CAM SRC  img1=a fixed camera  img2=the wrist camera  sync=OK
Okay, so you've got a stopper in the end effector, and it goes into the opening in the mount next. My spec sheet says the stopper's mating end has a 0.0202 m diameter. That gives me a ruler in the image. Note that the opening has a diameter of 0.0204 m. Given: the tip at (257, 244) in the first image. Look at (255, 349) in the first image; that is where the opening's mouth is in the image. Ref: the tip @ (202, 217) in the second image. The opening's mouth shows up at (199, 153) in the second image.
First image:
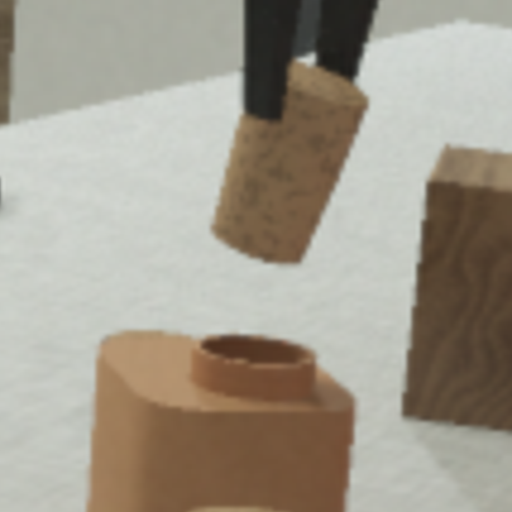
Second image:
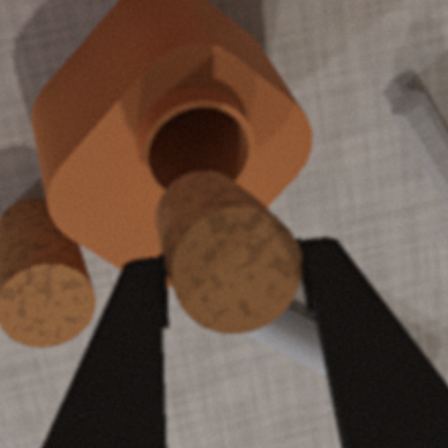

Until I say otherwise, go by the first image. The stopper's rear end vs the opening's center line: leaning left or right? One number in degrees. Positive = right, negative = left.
13.3

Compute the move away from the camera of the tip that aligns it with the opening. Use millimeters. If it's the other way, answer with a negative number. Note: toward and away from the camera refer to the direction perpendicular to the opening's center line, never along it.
-5

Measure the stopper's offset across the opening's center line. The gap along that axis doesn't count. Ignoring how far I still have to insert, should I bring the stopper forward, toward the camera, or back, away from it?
I should bring it forward.

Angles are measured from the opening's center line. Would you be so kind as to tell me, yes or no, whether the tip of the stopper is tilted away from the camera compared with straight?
Yes
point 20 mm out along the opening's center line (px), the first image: (264, 242)
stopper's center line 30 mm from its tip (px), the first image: (309, 91)
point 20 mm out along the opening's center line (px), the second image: (221, 203)
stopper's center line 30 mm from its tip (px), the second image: (235, 267)
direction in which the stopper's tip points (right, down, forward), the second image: [-0.21, -0.20, 0.96]
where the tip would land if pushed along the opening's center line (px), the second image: (183, 170)
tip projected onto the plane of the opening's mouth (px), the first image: (248, 343)
